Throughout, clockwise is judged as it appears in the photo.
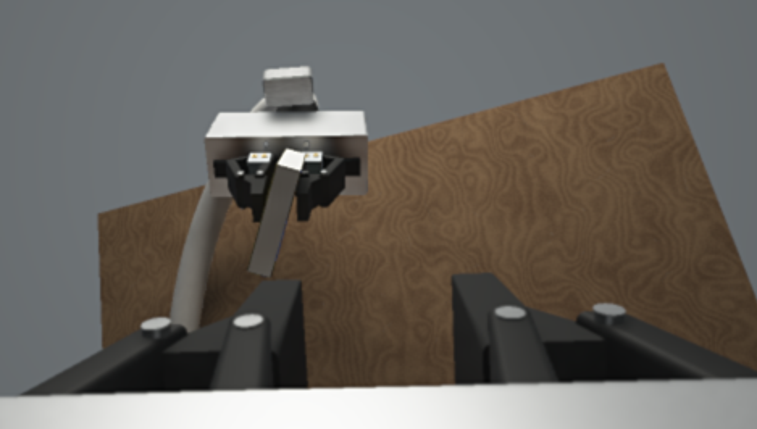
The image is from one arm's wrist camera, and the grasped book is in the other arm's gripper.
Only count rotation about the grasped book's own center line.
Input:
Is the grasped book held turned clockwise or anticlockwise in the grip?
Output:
clockwise
